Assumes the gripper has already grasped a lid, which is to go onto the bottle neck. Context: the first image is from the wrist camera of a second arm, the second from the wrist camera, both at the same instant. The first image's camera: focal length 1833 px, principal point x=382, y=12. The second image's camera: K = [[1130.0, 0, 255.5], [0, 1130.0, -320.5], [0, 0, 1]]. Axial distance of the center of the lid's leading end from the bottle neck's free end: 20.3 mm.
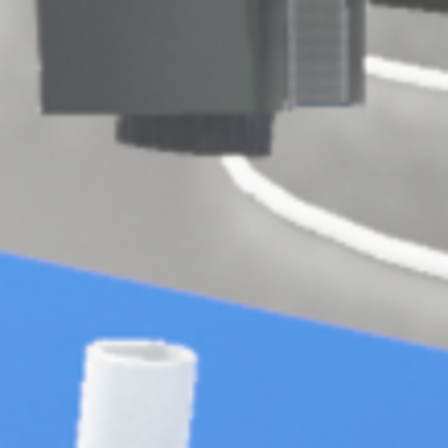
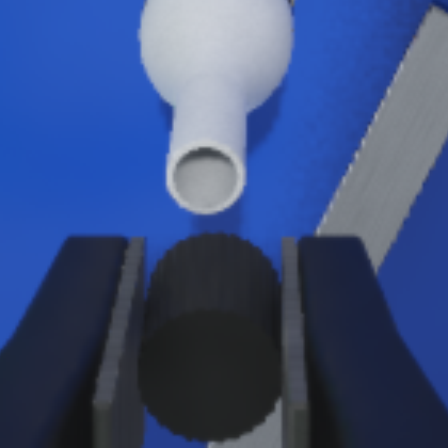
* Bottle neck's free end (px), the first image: x=143, y=351
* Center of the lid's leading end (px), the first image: x=192, y=147
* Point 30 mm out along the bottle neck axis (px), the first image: x=175, y=47
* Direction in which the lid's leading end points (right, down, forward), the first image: [-0.11, 0.99, 0.00]
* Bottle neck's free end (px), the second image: x=205, y=177
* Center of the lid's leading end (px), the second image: x=214, y=293
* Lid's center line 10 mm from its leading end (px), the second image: x=211, y=355
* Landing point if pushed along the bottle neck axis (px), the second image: x=220, y=193
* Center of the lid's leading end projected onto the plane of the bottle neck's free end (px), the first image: x=171, y=351
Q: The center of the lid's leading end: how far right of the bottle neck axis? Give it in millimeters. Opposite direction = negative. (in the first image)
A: 2.7
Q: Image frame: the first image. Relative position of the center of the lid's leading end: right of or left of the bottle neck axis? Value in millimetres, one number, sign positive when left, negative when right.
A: -2.7
